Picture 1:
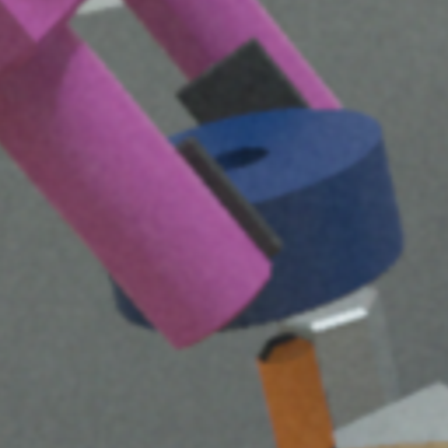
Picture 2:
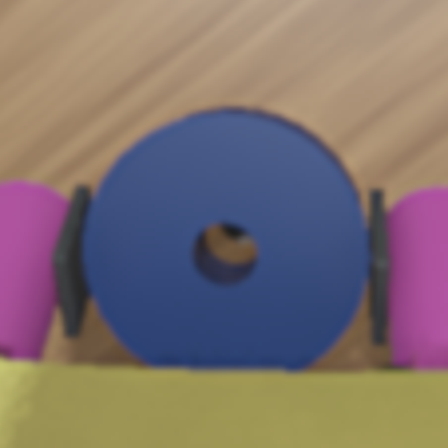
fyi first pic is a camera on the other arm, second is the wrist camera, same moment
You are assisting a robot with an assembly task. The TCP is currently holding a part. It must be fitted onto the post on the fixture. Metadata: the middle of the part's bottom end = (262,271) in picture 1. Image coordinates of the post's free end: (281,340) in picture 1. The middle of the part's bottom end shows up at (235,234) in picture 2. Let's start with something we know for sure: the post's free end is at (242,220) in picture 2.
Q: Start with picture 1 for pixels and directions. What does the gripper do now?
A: It's lined up and straight, so push it straight on.
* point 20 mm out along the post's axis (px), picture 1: (244,182)
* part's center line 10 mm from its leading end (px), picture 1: (243,191)
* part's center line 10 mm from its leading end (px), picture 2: (228,248)
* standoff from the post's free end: 8.8 mm
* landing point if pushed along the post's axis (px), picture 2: (240,223)
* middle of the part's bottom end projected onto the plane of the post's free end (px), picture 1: (278,339)
